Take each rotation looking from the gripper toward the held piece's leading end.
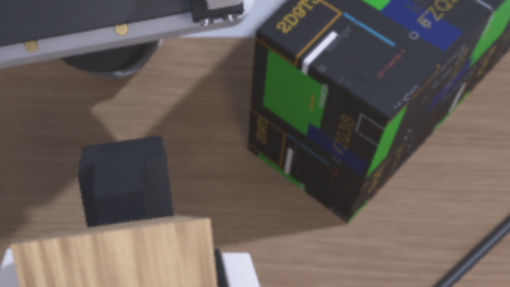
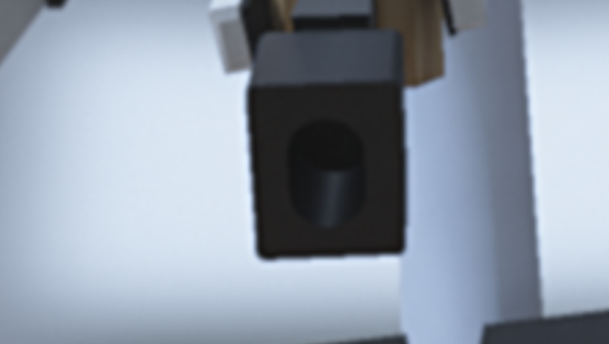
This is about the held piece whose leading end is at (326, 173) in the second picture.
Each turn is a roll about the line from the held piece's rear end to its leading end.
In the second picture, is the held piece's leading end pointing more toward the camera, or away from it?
Toward

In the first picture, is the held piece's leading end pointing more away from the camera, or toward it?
Away

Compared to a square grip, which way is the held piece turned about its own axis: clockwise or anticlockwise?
Anticlockwise
